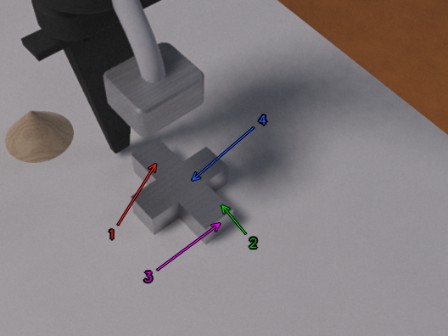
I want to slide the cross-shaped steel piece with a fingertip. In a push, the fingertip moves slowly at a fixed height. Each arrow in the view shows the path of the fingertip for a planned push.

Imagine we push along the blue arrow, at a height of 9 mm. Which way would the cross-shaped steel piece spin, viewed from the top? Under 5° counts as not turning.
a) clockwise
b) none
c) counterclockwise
b
